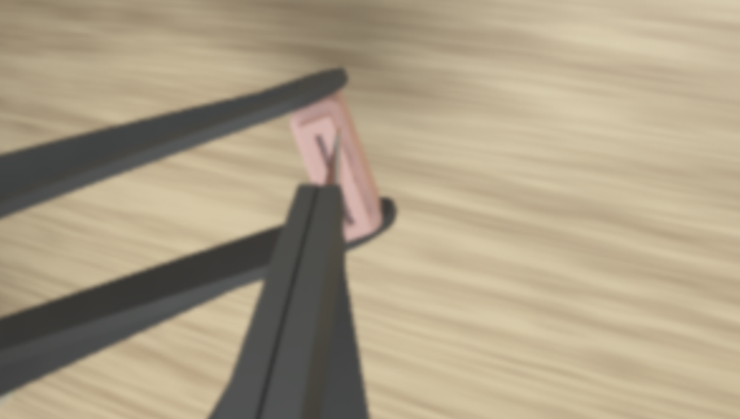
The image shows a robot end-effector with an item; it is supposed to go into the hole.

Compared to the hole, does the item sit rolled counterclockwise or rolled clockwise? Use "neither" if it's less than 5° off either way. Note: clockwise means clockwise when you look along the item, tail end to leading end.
clockwise
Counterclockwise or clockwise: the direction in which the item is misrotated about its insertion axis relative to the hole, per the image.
clockwise
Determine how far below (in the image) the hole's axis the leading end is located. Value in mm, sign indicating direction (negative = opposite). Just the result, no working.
-3.4
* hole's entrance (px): x=335, y=180
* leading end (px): x=339, y=176
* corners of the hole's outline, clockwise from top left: x=315, y=136, x=321, y=134, x=355, y=224, x=348, y=226
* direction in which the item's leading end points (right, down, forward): [0.05, -0.37, 0.93]
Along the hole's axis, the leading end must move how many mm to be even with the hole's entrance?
Unclear when looking along the axis: roughly 1 to 19 mm. A look from the side would help.
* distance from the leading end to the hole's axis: 3.4 mm
